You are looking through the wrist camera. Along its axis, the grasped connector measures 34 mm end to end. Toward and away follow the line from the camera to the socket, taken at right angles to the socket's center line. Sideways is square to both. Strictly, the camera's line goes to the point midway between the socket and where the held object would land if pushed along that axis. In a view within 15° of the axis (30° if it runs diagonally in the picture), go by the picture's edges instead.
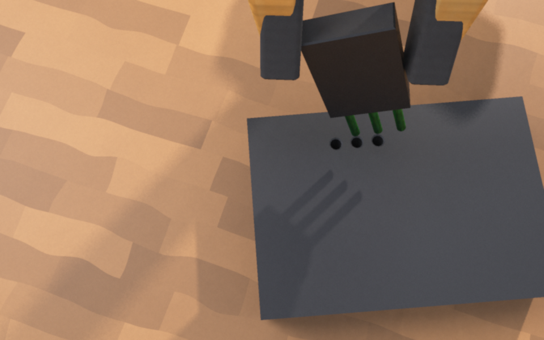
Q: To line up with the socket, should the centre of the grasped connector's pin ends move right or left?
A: left
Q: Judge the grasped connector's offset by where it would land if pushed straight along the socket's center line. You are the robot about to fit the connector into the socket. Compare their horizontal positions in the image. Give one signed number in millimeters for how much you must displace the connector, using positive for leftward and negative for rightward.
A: +3 mm
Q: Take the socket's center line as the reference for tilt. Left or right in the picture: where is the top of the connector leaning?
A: Left
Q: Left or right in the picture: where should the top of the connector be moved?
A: Right
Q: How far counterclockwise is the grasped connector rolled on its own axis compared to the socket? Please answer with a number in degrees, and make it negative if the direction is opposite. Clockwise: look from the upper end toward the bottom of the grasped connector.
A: -7
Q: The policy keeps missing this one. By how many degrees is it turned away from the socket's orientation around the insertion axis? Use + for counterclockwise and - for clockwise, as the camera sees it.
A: -7°
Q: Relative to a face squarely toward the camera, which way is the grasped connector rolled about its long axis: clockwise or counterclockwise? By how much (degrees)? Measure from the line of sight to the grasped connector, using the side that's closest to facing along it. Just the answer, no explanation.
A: clockwise, 13°
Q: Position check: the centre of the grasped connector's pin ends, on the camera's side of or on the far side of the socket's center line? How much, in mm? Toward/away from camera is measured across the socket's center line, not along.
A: far side, 2 mm
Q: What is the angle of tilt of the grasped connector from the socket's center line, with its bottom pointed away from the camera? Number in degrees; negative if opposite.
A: -3
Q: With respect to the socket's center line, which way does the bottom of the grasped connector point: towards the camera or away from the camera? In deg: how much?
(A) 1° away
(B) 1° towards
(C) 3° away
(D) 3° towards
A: D
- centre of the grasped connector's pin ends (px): [378, 130]
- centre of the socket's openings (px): [356, 142]
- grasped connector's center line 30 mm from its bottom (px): [350, 38]
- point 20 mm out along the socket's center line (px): [372, 110]
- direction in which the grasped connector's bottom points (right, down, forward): [0.34, 0.47, 0.81]
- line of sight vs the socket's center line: 20°
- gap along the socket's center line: 8 mm
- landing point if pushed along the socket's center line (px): [371, 141]
